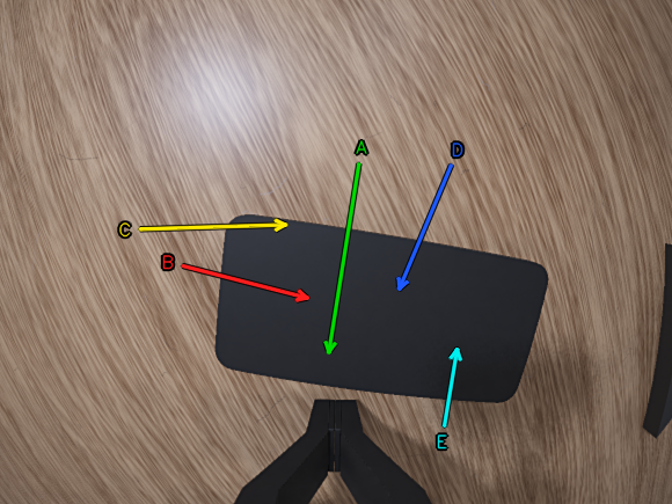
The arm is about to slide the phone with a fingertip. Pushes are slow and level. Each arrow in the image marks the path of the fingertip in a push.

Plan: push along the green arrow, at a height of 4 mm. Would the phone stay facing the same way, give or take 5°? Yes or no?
No
